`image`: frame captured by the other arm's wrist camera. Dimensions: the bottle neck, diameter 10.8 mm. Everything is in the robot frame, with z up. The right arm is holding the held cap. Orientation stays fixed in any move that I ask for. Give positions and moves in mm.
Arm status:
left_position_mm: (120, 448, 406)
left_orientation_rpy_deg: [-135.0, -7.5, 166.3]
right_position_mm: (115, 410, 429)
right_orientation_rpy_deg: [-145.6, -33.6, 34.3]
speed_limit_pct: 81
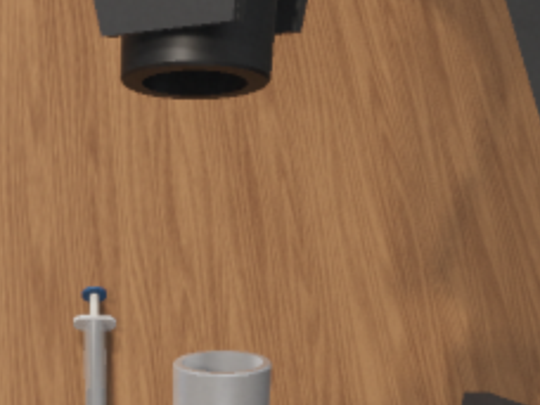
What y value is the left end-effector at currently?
448 mm
